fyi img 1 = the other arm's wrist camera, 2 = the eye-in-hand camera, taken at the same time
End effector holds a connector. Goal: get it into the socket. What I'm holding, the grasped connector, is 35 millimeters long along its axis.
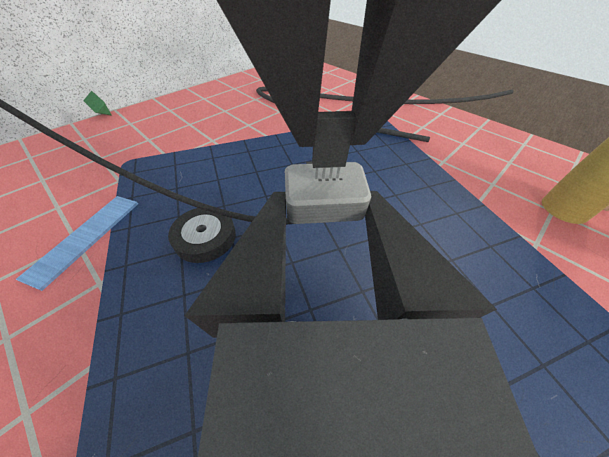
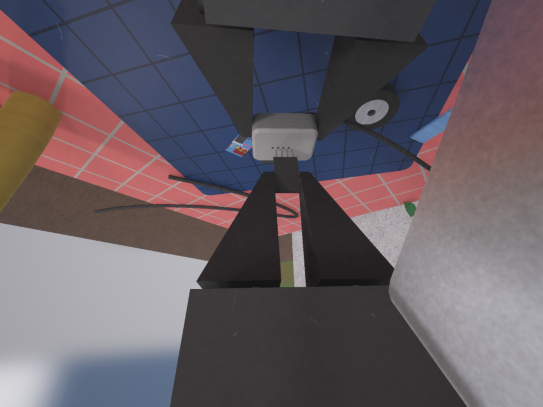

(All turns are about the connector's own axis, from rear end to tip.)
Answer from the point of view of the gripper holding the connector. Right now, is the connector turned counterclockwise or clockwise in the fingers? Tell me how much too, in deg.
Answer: 0°
